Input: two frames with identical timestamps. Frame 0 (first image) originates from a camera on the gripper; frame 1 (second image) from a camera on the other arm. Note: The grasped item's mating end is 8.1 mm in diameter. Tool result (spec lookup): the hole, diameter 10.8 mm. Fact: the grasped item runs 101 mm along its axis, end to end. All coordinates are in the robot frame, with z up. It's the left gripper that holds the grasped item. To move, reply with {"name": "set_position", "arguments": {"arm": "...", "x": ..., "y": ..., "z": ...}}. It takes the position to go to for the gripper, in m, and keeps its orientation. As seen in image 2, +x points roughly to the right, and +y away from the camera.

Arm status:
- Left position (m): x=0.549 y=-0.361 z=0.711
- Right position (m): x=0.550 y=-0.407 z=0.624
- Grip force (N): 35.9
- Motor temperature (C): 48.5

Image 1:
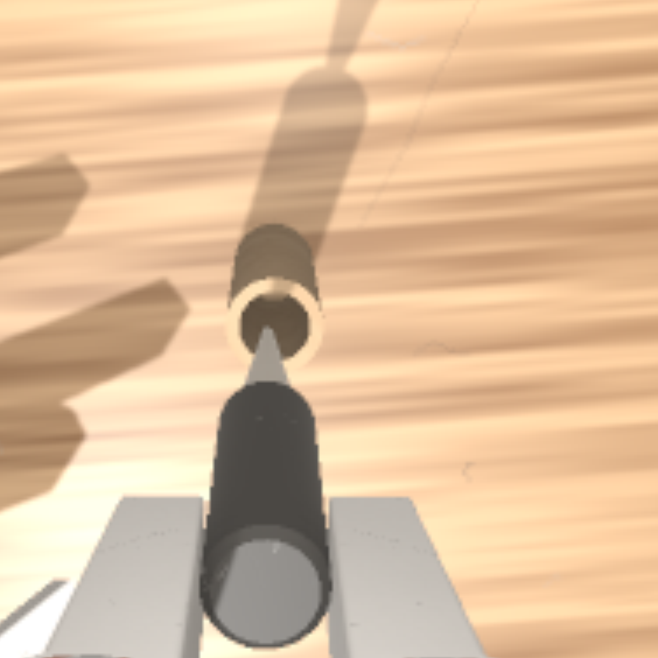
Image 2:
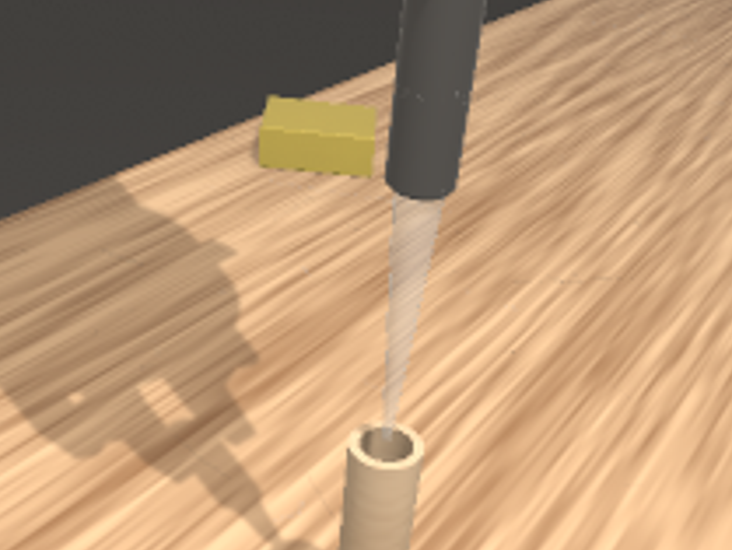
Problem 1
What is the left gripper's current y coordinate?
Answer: -0.361
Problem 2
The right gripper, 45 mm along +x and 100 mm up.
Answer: {"name": "set_position", "arguments": {"arm": "right", "x": 0.595, "y": -0.407, "z": 0.724}}
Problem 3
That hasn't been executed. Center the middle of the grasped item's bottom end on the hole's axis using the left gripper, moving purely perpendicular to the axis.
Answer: {"name": "set_position", "arguments": {"arm": "left", "x": 0.549, "y": -0.360, "z": 0.711}}
